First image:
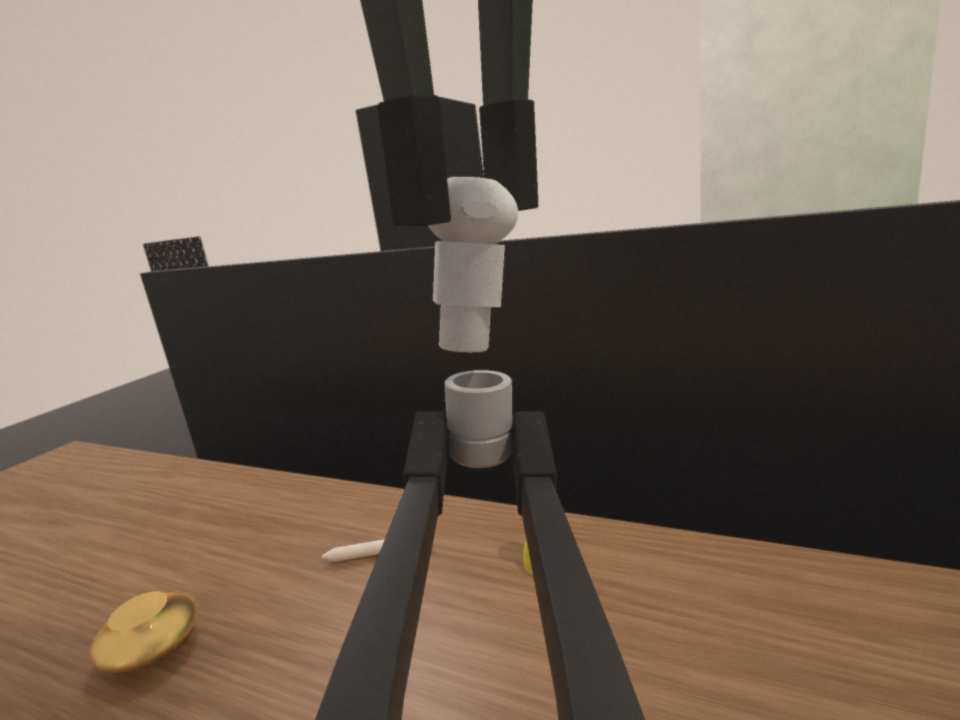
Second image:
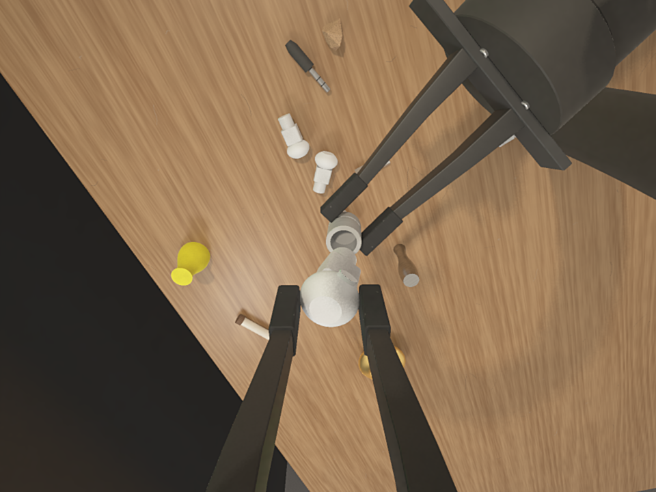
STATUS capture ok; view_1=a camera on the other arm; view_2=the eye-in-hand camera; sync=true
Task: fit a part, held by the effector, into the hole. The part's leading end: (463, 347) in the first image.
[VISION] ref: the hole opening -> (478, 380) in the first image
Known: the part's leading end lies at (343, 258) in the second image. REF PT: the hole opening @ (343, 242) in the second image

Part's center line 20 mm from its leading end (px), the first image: (467, 279)
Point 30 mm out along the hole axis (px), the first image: (474, 276)
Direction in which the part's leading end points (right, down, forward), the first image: [-0.06, 0.98, 0.19]
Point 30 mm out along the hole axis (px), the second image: (341, 269)
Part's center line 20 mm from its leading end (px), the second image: (336, 277)
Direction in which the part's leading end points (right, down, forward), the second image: [0.20, -0.43, 0.88]
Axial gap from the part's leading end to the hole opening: 8.8 mm
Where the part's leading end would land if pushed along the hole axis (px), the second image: (343, 251)
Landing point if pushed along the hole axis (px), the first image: (464, 376)
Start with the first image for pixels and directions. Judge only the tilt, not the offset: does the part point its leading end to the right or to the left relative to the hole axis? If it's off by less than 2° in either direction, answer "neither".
Left
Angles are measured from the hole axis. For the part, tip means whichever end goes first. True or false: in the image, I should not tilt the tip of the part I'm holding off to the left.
True
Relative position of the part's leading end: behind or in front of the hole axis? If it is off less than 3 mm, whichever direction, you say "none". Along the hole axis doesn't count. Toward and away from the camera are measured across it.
Behind
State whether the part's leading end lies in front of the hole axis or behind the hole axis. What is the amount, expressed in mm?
Behind, 4.0 mm
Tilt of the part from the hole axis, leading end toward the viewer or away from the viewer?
Toward
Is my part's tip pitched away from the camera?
No.
